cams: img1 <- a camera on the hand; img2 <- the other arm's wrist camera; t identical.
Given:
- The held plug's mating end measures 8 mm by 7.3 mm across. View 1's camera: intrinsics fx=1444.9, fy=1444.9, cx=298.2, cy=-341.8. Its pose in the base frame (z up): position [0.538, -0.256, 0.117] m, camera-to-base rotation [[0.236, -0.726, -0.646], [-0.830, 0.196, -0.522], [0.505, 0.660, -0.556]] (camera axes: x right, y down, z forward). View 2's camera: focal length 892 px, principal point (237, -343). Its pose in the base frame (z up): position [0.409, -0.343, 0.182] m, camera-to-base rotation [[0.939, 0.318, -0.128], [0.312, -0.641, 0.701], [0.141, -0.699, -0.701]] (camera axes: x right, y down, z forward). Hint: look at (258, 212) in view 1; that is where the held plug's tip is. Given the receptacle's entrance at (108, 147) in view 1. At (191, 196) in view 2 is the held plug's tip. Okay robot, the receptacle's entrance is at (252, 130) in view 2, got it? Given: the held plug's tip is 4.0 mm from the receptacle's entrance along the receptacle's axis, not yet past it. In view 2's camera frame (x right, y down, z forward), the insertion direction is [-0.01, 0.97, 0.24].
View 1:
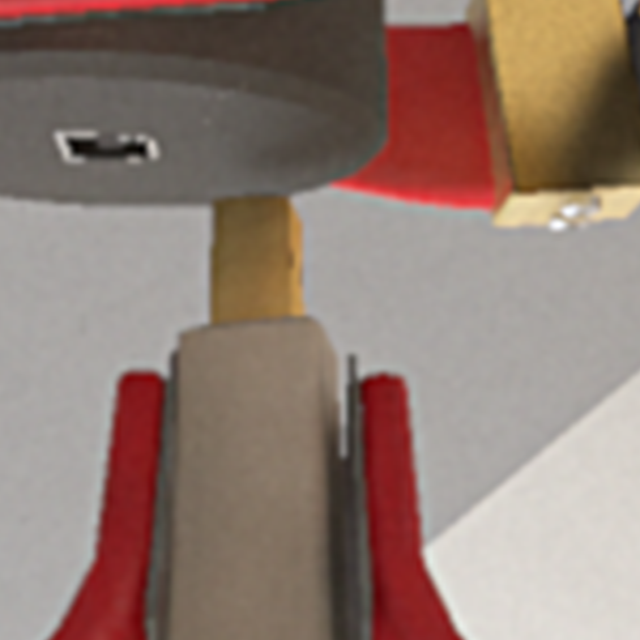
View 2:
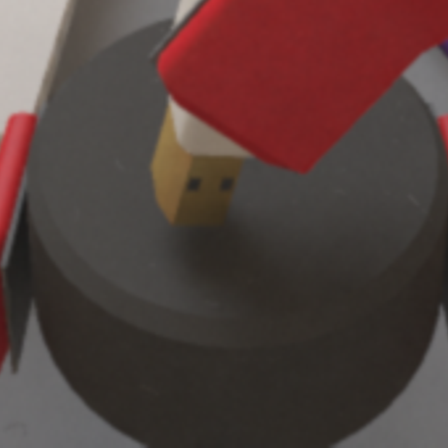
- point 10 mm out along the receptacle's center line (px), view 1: (99, 263)
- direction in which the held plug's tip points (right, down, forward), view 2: [-0.25, 0.93, 0.26]
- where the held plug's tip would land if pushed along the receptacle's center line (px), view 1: (259, 168)
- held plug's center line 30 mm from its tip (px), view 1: (258, 574)
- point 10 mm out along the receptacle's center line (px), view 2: (253, 61)
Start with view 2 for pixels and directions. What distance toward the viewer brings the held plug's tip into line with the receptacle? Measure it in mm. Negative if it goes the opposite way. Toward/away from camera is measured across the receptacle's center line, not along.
-14
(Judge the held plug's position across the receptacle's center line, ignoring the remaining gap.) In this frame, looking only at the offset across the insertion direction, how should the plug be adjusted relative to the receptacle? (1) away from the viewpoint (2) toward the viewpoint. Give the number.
1
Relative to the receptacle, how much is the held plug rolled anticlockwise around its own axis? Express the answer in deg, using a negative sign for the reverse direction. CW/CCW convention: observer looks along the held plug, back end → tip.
13.3
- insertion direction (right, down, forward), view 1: [0.01, -0.85, 0.53]
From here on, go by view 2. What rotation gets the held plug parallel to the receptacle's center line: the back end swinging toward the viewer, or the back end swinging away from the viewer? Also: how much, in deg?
away, 1.4 degrees
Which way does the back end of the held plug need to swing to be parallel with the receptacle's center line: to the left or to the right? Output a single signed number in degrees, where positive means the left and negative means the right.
13.9
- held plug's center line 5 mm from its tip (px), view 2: (202, 160)
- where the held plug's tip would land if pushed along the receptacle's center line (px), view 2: (191, 227)
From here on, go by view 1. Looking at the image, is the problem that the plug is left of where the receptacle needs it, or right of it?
It's right of it.
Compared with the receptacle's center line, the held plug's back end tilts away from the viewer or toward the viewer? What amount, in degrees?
toward, 14.0 degrees
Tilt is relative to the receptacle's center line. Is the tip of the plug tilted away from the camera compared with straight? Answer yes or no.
yes
